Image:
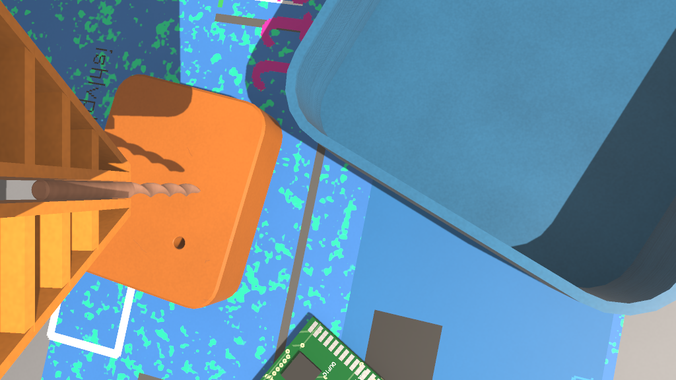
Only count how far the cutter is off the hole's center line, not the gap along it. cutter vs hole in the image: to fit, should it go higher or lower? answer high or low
low

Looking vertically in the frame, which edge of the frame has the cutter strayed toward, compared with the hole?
The top edge

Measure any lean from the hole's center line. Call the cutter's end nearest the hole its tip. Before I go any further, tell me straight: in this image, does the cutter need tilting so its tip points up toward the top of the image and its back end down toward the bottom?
No

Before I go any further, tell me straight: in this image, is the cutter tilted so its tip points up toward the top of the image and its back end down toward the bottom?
Yes

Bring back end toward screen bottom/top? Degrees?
Toward screen top, 4°

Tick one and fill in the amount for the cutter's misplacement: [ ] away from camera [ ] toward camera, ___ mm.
Toward camera, 13.2 mm
